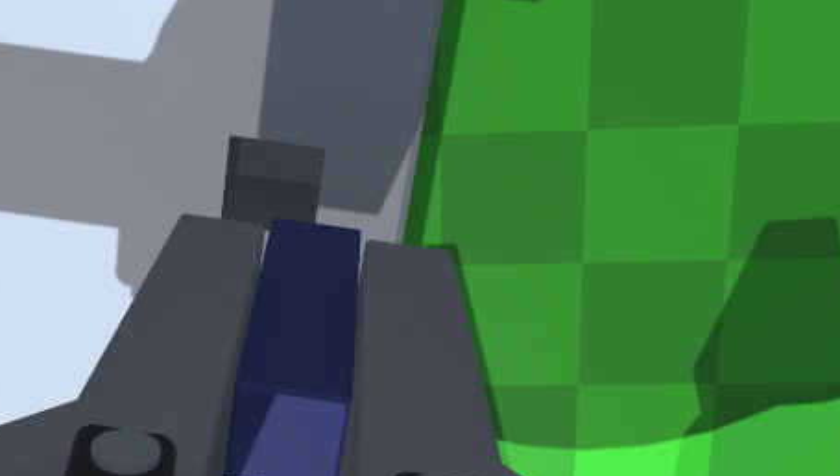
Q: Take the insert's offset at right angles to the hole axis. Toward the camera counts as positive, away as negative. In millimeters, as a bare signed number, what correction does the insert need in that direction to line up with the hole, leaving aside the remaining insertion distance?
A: 4.6

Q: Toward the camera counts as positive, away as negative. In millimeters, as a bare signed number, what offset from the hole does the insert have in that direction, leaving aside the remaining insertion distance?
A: -4.6

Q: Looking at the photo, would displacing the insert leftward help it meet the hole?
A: Yes

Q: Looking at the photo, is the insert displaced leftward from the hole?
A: No
